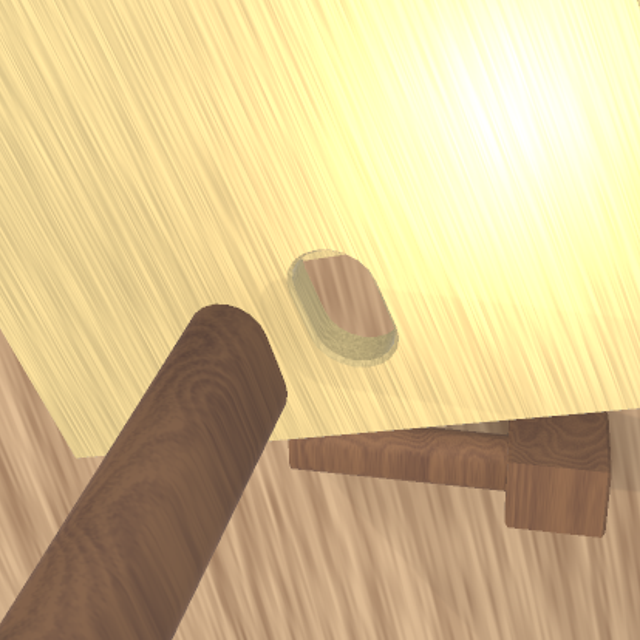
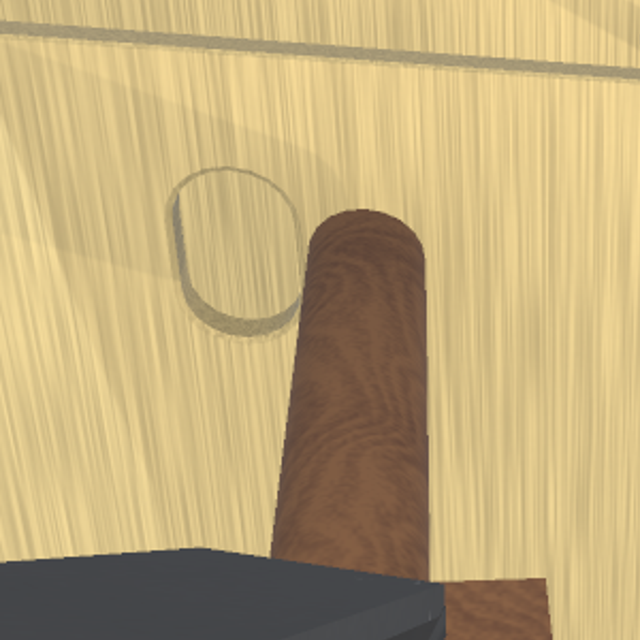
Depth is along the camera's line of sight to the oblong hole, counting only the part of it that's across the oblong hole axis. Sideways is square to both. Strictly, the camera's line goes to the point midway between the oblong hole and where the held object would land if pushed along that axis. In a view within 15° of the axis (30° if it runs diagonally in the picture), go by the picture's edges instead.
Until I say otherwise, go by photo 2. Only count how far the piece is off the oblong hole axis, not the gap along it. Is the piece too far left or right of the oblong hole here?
right
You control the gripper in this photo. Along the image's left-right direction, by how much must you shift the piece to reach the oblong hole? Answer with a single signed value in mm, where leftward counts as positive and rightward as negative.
+12.2 mm
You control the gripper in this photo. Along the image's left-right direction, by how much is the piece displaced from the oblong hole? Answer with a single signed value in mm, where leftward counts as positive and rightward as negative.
-12.2 mm
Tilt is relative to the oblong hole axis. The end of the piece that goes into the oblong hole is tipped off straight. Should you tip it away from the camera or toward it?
away
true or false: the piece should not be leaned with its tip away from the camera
false
